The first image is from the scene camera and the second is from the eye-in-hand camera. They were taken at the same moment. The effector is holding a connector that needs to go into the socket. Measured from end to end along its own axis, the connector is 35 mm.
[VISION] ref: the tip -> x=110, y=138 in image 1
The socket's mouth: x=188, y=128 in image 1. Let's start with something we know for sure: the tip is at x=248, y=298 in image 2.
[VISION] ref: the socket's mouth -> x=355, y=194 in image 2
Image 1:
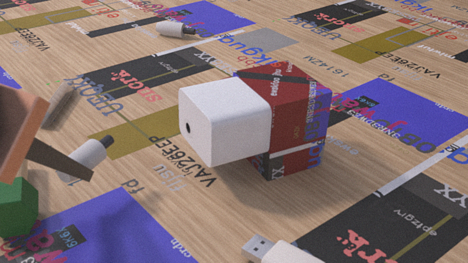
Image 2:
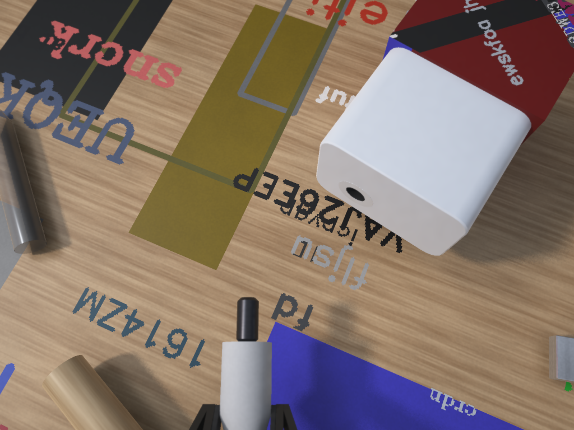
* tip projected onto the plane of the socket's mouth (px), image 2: x=333, y=180
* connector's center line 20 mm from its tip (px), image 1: x=84, y=159
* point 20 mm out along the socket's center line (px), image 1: x=152, y=136
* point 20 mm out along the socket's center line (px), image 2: x=314, y=252

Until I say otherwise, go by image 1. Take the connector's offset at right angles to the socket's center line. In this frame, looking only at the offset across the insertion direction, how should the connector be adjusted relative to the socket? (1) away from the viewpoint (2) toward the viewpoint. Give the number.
2

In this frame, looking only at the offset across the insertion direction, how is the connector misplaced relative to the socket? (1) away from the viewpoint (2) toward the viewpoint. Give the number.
1
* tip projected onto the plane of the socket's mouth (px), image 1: x=182, y=121
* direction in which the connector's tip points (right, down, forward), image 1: [0.46, -0.49, 0.74]

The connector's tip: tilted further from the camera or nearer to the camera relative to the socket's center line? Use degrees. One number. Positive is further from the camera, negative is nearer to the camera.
29

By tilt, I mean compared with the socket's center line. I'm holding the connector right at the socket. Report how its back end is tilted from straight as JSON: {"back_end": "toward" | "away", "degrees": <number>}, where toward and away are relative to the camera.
{"back_end": "toward", "degrees": 29}
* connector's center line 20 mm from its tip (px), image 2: x=246, y=380
